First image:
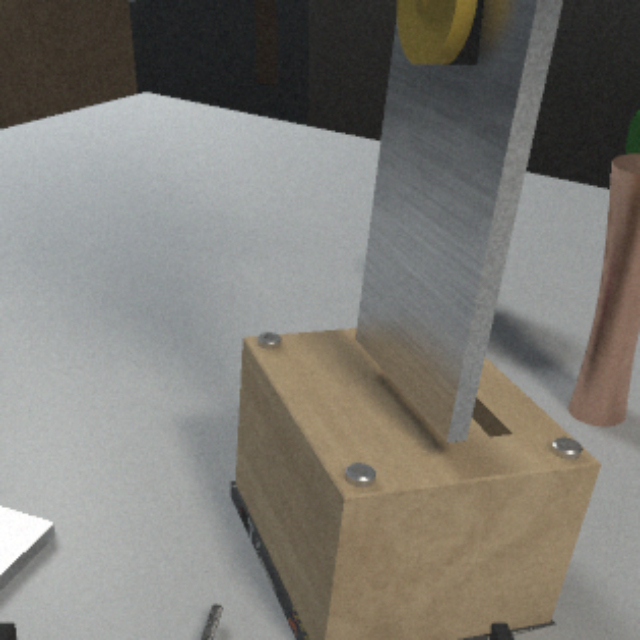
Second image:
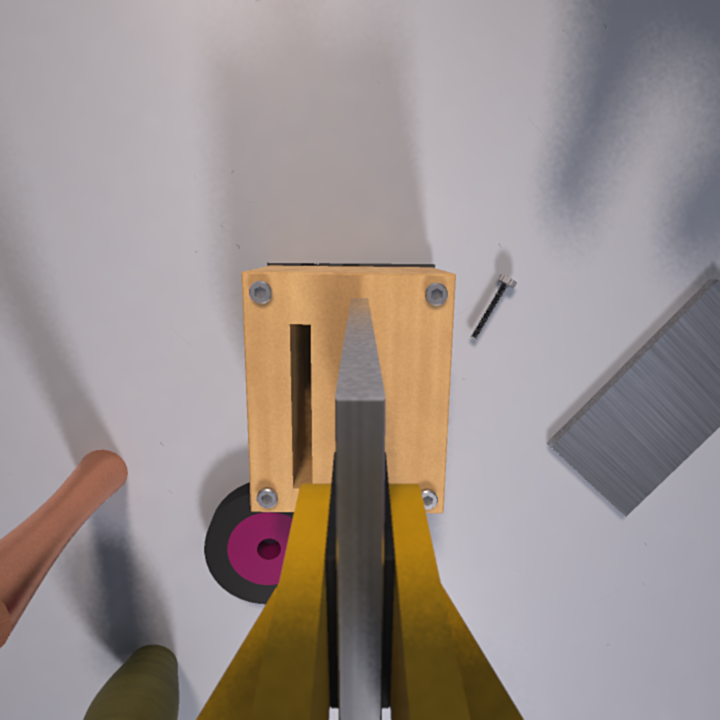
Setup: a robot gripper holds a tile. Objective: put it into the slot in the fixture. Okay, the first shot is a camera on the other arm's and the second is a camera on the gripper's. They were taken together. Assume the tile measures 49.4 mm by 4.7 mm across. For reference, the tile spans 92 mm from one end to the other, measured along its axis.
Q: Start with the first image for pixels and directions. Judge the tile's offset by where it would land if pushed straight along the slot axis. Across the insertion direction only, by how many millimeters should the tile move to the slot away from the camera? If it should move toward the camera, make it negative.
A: +16 mm

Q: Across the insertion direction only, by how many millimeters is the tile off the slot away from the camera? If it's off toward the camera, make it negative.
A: -16 mm

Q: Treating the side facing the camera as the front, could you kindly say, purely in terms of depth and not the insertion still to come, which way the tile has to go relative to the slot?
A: Toward the back

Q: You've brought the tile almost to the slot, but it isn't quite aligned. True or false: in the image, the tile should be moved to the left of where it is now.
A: False

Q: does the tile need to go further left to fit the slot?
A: no
